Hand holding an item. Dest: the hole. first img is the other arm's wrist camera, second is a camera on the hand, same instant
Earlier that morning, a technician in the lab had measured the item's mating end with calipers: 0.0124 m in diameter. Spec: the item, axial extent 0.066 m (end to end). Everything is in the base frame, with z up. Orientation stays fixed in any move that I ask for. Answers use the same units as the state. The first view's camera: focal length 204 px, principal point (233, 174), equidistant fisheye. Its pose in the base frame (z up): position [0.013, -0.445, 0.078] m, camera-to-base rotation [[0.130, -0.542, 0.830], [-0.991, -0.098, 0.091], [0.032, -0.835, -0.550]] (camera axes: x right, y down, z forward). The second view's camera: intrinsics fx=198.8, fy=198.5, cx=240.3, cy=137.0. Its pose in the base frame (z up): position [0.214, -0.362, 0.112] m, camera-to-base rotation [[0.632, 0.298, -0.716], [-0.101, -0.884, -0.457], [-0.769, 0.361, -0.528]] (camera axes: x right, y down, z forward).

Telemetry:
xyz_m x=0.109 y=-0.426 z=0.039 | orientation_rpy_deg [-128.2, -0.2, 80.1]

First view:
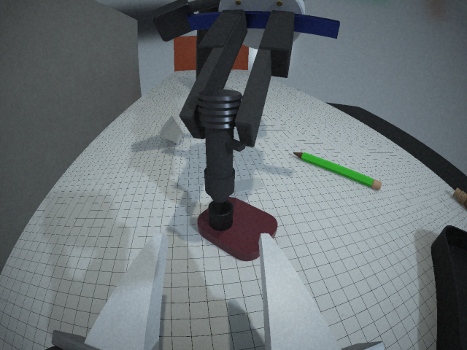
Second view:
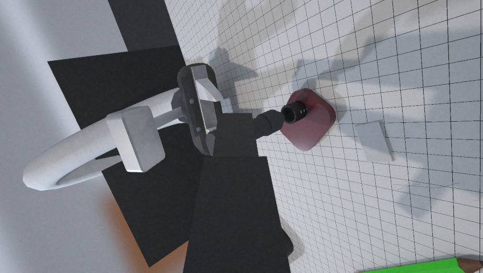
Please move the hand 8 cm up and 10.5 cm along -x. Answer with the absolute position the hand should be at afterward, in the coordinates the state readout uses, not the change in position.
x=0.004 y=-0.426 z=0.119
